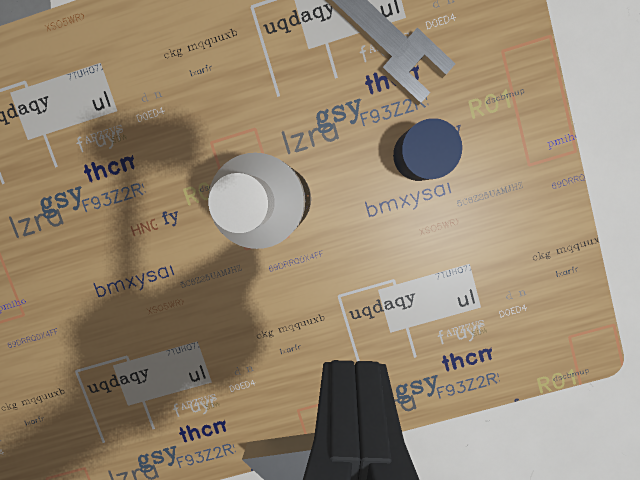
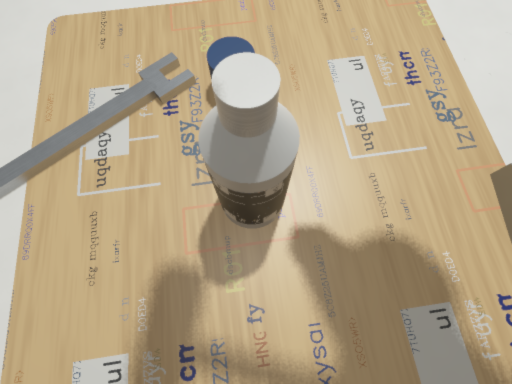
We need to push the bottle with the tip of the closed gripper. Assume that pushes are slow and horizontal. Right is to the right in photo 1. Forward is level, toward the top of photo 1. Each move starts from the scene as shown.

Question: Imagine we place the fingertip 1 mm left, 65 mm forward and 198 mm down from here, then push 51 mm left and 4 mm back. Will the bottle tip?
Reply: No.

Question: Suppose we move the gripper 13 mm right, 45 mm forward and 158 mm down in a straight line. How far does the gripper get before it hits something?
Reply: All the way
